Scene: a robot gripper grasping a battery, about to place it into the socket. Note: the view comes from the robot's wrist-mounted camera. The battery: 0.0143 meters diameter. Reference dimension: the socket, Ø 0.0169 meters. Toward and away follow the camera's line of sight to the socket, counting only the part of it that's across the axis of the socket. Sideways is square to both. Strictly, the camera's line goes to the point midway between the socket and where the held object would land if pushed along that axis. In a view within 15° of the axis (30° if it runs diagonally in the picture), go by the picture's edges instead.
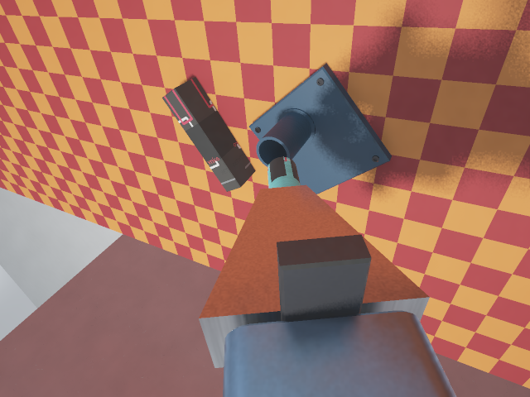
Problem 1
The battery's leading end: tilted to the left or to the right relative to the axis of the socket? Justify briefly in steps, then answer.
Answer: Leading end at [281, 169]
10 mm back along its center line: [283, 180]
If it were straight, that would be at [273, 180]
The difference has a component of 8.4 px to the right
At about 2.14 px/mm, that's 8.4 / 2.14 = 3.9 mm
Its back end leans asin(3.9 / 10) = 23° that way, so its leading end points to the left
=> left
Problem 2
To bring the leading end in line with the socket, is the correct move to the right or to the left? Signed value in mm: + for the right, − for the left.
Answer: -8.6
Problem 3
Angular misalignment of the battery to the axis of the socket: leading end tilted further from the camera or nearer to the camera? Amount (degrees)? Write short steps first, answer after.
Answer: Leading end at [281, 169]
10 mm back along its center line: [283, 180]
If it were straight, that would be at [273, 180]
The difference has a component of 4.6 px nearer to the camera
At about 1.58 px/mm, that's 4.6 / 1.58 = 2.9 mm
Its back end leans asin(2.9 / 10) = 17° that way, so its leading end points further from the camera
=> 17° further
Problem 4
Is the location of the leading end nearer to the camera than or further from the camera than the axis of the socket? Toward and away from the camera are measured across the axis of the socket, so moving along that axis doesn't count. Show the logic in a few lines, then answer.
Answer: Leading end at [281, 169], socket at [272, 153]
Gap along the axis ≈ 15.1 mm
Pushed straight in, it lands at [293, 154]
Its miss has a component of 13.3 px nearer to the camera
Scale that way ≈ 1.49 px/mm
Offset = 13.3 / 1.49 = 8.9 mm
=> nearer
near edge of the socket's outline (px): [280, 144]
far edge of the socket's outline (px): [265, 162]
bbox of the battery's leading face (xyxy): [267, 156, 296, 181]
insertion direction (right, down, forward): [0.45, -0.57, 0.69]
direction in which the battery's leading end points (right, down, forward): [-0.04, -0.61, 0.79]
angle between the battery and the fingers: 1°
